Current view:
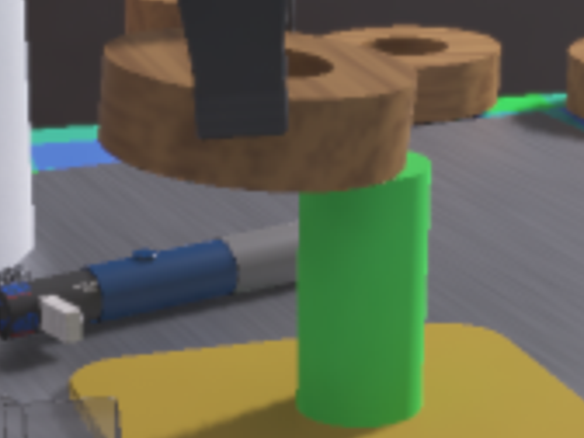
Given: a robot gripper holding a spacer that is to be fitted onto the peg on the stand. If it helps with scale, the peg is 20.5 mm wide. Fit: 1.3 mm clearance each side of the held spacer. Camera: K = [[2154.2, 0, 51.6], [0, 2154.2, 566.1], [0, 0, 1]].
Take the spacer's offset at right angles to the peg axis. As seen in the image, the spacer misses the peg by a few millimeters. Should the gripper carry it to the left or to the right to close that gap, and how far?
To the right, 18 mm
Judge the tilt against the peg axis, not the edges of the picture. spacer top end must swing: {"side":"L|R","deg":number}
{"side":"L","deg":6}
